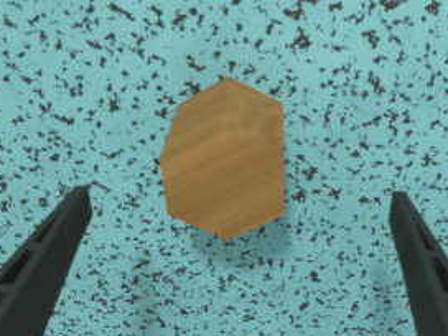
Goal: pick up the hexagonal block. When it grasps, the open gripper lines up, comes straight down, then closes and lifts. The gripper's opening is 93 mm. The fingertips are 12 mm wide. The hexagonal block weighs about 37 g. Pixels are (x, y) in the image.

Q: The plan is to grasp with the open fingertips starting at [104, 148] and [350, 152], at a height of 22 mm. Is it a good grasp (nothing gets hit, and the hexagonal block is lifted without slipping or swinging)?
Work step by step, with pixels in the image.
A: Way in: clear.
The fingers overlap it by 18 mm from their tips.
Width at the pads: 42 mm
Once gripped, the pads press on it head-on.
Weight: about 37 g
Center of mass: [228, 155], 4 mm horizontally from the middle of where it's gripped
The pads can hold that.
Answer: Yes
